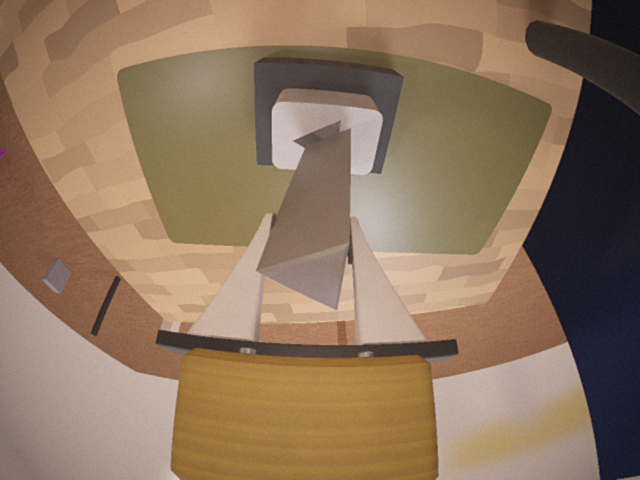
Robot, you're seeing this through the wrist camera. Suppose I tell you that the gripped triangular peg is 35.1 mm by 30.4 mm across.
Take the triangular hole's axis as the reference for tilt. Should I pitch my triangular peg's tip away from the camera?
No.
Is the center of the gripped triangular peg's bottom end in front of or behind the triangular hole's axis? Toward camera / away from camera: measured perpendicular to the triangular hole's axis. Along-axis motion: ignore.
behind
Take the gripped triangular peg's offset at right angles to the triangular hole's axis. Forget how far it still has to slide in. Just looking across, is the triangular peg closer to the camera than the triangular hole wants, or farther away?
farther away
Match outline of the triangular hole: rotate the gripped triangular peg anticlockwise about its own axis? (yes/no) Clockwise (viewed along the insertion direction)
no
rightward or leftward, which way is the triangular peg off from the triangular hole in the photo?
rightward
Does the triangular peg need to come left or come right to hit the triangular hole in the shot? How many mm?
Left, 7.8 mm
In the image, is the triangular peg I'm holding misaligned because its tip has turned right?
Yes
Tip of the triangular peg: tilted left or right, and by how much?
Right by 5.4°
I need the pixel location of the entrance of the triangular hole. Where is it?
(322, 142)
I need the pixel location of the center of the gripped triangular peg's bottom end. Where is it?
(333, 149)
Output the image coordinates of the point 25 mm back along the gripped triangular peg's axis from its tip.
(331, 163)
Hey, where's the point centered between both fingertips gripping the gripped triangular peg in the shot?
(311, 217)
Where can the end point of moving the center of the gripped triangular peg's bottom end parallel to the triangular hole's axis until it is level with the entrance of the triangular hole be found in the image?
(333, 147)
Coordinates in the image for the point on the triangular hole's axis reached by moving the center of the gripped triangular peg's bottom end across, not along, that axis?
(322, 145)
